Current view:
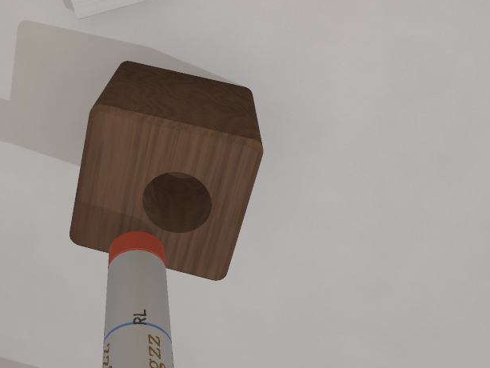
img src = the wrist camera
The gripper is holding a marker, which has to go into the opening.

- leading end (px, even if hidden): (136, 251)
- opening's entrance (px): (176, 203)
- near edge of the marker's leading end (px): (140, 231)
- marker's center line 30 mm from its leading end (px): (137, 327)
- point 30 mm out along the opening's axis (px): (168, 261)
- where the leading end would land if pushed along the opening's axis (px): (138, 243)
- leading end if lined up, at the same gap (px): (175, 210)
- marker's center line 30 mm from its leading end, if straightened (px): (120, 318)
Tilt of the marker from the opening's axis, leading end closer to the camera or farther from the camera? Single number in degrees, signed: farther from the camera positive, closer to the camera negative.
-4
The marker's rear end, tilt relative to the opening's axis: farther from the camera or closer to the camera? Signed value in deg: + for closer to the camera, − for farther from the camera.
-4
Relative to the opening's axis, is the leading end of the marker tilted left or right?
left
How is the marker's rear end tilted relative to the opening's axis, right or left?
right
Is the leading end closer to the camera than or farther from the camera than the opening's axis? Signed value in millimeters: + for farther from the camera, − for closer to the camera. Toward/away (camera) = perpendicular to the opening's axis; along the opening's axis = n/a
18.5
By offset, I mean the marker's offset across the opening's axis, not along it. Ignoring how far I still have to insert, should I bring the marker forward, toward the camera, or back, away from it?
I should bring it forward.
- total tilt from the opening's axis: 11°
